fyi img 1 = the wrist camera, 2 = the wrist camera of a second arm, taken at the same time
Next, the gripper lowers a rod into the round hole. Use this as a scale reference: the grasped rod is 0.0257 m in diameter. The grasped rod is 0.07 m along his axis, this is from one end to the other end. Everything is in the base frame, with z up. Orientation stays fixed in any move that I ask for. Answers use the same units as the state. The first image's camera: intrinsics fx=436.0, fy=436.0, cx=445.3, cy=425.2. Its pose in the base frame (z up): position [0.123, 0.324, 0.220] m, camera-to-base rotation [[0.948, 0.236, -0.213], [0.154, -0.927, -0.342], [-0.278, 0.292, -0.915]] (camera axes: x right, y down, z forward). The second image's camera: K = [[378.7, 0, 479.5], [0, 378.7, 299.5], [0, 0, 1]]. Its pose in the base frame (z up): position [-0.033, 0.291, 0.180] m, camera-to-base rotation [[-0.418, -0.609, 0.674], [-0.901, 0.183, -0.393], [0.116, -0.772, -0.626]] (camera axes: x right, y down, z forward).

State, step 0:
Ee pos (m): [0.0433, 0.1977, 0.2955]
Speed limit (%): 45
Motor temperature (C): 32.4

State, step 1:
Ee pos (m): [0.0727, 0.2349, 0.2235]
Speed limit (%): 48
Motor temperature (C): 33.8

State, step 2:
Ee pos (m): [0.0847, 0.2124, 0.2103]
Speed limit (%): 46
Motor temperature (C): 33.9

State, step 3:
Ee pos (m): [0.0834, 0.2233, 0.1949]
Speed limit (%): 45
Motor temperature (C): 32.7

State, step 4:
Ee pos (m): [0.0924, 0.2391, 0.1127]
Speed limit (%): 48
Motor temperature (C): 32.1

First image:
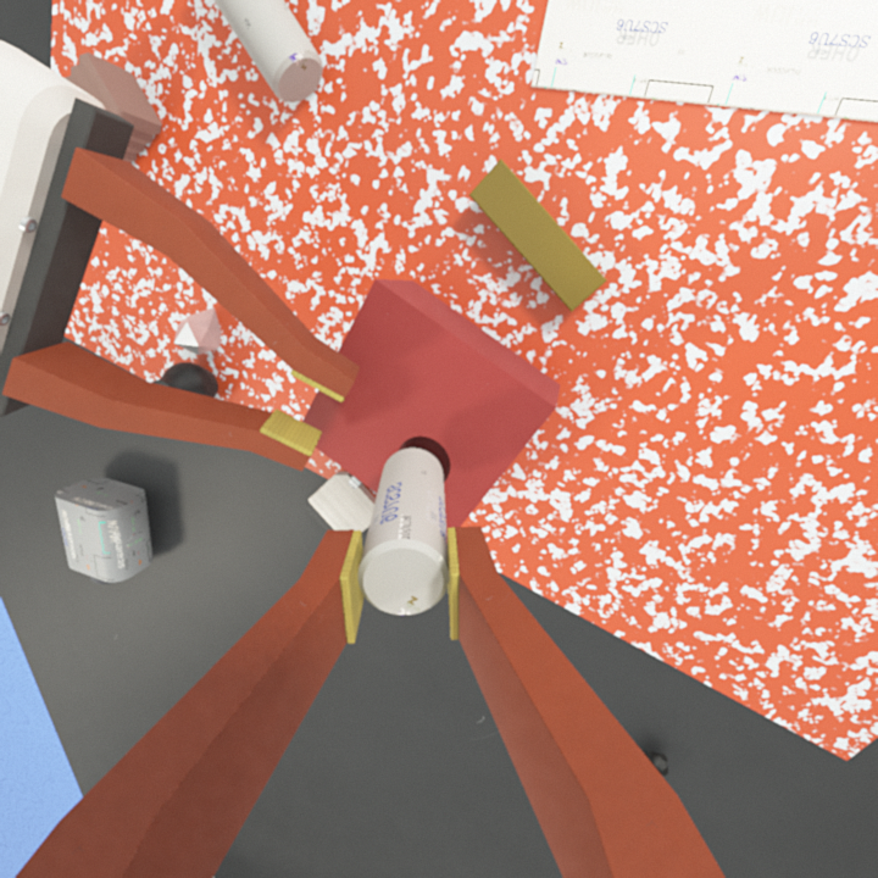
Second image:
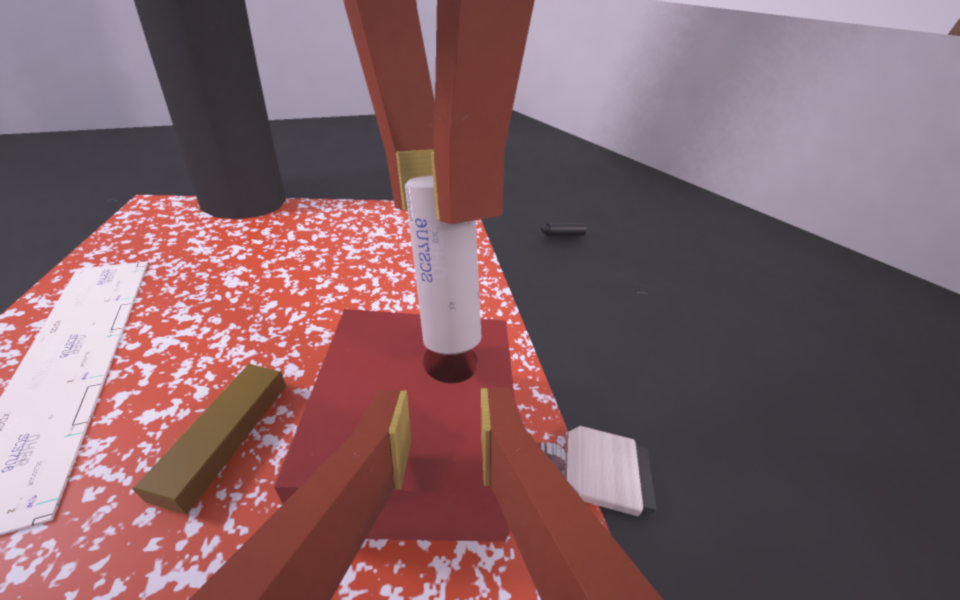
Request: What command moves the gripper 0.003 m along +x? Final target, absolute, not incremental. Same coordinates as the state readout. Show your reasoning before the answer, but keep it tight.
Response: Now at [0.0924, 0.2391, 0.1127]
Move by [0.0030, 0.0000, 0.0000]
x: 0.0924 + 0.0030 = 0.0954
y: 0.2391 + 0.0000 = 0.2391
z: 0.1127 + 0.0000 = 0.1127
=> [0.0954, 0.2391, 0.1127]
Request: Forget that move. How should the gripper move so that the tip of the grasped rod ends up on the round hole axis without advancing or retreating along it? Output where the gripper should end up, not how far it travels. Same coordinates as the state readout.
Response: [0.0925, 0.2391, 0.1127]
